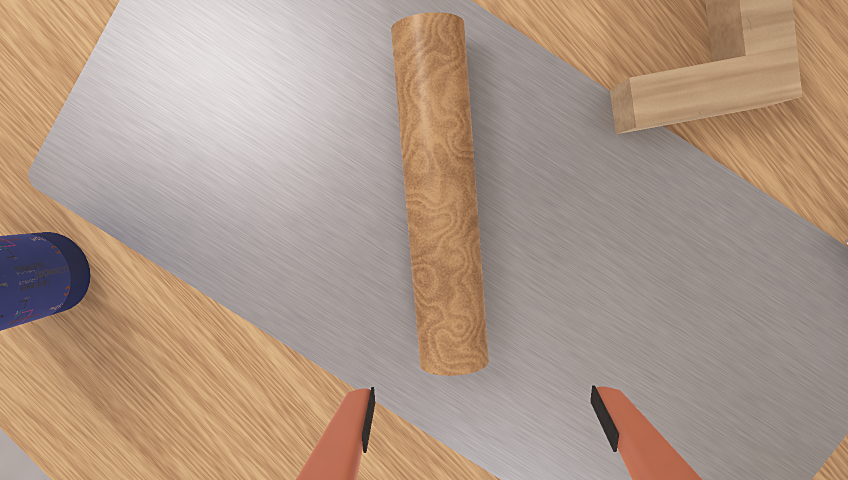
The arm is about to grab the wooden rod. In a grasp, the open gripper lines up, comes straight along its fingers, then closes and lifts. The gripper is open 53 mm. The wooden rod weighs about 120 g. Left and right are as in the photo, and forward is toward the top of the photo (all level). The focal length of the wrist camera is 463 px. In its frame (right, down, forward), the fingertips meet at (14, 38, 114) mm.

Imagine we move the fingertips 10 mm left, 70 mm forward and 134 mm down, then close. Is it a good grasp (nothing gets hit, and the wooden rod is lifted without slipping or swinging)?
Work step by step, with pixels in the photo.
Open fingertips: (388, 156) and (490, 154)
Their height above the table: 23 mm
Way in: clear.
The fingers overlap it by 16 mm from their tips.
Width at the pads: 36 mm
Once gripped, the pads press on it about 15° from head-on.
Weight: about 120 g
Center of mass: (441, 200)
The pads can hold that.
Answer: Yes.

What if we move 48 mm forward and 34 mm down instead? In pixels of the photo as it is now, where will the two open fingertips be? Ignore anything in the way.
(388, 199) and (559, 196)

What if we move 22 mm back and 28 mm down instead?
(386, 425) and (557, 424)

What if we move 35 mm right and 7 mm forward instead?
(515, 368) and (736, 366)

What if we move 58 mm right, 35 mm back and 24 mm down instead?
(578, 476) and (757, 475)

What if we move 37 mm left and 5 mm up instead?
(217, 401) and (438, 399)

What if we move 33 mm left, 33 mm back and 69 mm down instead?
(317, 399) and (448, 398)
